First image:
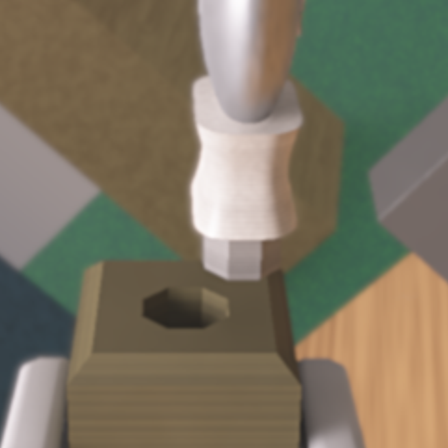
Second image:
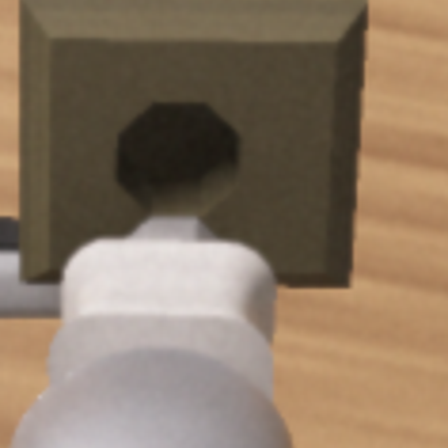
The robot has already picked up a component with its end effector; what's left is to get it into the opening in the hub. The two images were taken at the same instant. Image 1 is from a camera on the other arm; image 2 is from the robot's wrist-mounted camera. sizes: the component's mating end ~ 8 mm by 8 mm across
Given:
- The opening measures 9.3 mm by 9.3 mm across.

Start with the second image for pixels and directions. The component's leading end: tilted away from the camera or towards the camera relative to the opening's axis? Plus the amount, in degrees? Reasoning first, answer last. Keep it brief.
If it were straight, the component would be seen about 26° from end-on
It's seen about 26° from end-on
Its back end leans 26 - 26 = 0°
=> 0°
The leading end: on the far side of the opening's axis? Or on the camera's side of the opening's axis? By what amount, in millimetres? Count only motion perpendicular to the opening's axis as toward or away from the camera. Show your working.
The second image: leading end at [174, 265], opening at [178, 159]
The first image: leading end at [241, 260], opening at [185, 307]
Let g be the gap along the axis, d the offset away from the second image's camera, and s the offset to the right in the second image
s ≈ -0.7 mm
In the second image it looks 7.8 mm out along the axis: 0.4 g + 0.92 d = 7.8
In the first image it looks 4.9 mm out along the axis: 0.88 g + 0.03 d + 0.48 s = 4.9
Solving: g = 5.7 mm, d = 6.0 mm
=> far side, 6.0 mm
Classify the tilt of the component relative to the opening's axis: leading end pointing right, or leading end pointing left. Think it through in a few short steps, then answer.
Leading end at [174, 265]
20 mm back along its center line: [159, 395]
If it were straight, that would be at [179, 394]
The difference has a component of 20.0 px left
At about 14.95 px/mm, that's 20.0 / 14.95 = 1.3 mm
Its back end leans asin(1.3 / 20) = 4° that way, so its leading end points right
=> right
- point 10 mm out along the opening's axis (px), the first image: [185, 223]
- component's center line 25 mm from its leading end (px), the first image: [248, 37]
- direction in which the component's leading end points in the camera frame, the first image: [0.00, 0.88, 0.47]
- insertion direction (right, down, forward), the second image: [0.01, -0.46, 0.89]
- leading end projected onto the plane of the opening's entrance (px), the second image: [172, 232]
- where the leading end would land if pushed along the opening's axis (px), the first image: [240, 308]
